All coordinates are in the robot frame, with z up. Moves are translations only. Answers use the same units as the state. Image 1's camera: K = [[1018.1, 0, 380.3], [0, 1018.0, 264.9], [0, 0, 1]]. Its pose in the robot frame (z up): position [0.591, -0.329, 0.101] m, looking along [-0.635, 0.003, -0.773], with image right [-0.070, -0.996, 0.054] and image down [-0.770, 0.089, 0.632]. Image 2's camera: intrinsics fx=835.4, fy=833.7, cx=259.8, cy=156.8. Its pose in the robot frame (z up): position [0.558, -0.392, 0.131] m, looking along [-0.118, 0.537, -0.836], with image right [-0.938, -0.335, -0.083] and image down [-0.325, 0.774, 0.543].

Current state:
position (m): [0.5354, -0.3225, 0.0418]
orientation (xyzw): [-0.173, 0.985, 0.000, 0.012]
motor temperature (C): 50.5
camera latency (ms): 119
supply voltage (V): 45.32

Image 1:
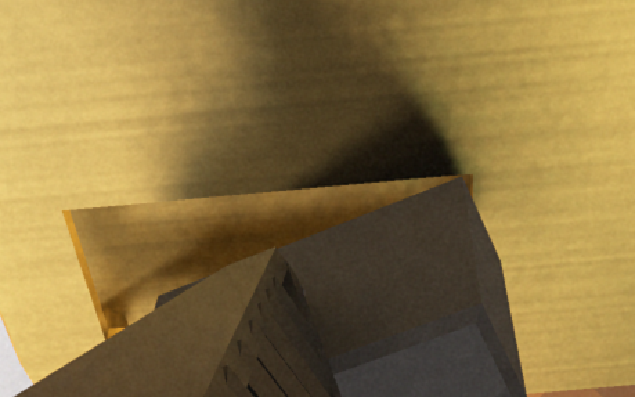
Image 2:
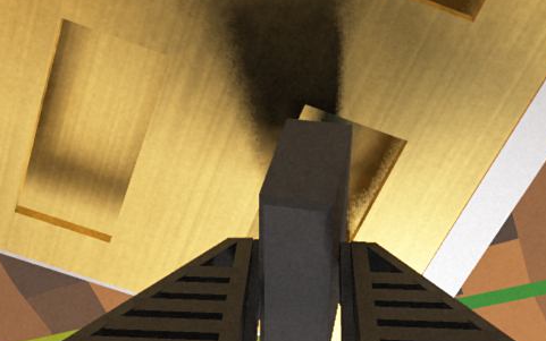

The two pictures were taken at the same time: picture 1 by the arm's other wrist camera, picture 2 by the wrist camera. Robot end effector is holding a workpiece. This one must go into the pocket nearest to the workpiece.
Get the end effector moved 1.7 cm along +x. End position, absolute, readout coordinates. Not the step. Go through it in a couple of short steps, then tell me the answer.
Now at [0.5354, -0.3225, 0.0418]
Move by [0.0170, 0.0000, 0.0000]
x: 0.5354 + 0.0170 = 0.5524
y: -0.3225 + 0.0000 = -0.3225
z: 0.0418 + 0.0000 = 0.0418
=> [0.5524, -0.3225, 0.0418]
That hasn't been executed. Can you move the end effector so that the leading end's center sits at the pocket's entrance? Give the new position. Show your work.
Now at [0.5354, -0.3225, 0.0418]
Move by [-0.0006, 0.0045, -0.0029]
x: 0.5354 - 0.0006 = 0.5348
y: -0.3225 + 0.0045 = -0.3180
z: 0.0418 - 0.0029 = 0.0389
=> [0.5348, -0.3180, 0.0389]
